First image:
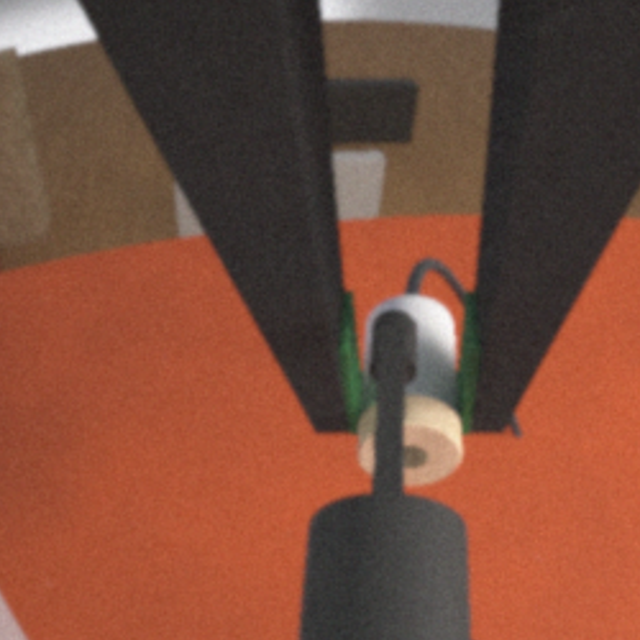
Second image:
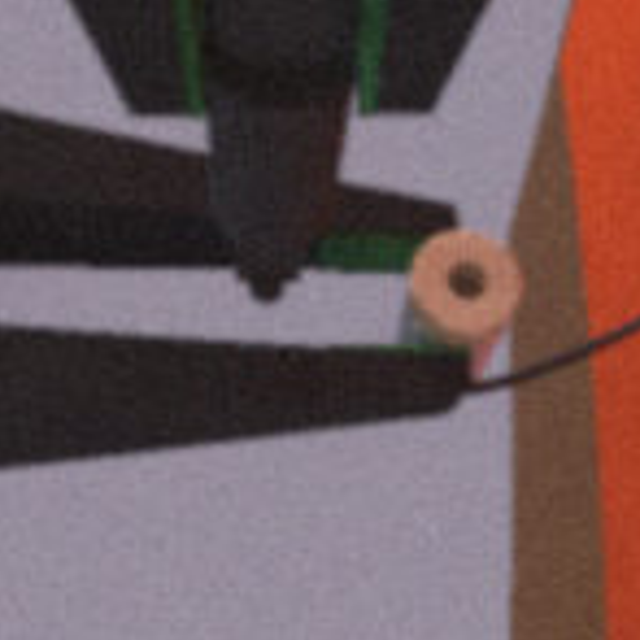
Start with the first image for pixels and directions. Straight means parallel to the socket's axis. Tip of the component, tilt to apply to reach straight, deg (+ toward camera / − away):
-2°
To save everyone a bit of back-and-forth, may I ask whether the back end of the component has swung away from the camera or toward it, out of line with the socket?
Away
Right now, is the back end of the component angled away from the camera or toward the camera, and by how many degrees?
Away from the camera, 2 degrees
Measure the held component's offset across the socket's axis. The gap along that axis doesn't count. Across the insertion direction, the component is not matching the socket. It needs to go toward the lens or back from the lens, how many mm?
Back from the lens, 31.8 mm.
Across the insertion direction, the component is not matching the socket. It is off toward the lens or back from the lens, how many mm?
Toward the lens, 31.8 mm.
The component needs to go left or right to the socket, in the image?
Right
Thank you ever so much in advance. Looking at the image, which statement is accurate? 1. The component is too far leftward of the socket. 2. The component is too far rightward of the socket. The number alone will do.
1
